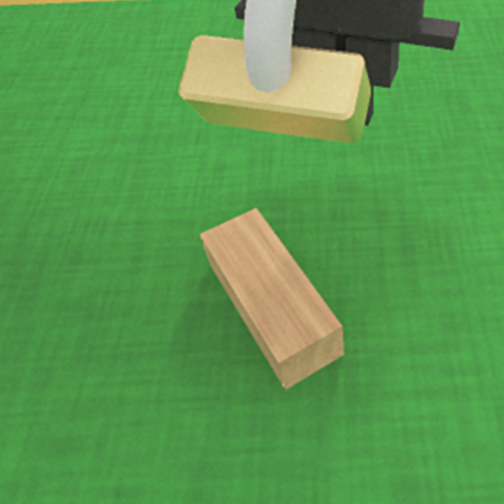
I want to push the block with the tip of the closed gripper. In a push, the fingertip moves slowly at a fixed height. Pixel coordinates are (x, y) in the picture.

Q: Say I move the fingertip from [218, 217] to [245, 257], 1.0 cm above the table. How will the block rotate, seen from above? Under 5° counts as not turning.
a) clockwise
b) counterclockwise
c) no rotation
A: c

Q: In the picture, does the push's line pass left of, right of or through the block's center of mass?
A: Through it

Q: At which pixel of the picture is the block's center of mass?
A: [269, 292]
